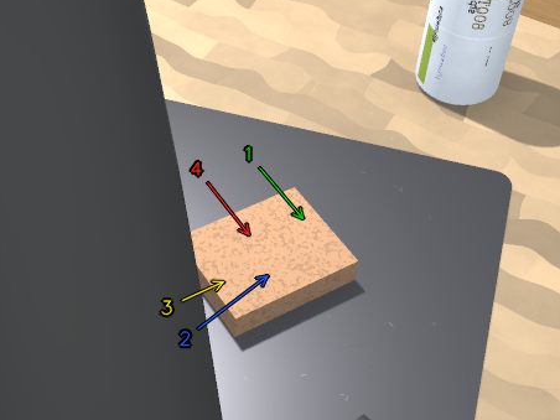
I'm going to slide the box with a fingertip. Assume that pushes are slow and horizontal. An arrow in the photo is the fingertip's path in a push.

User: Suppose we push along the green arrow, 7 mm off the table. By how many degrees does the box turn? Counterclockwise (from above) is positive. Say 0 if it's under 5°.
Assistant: -15
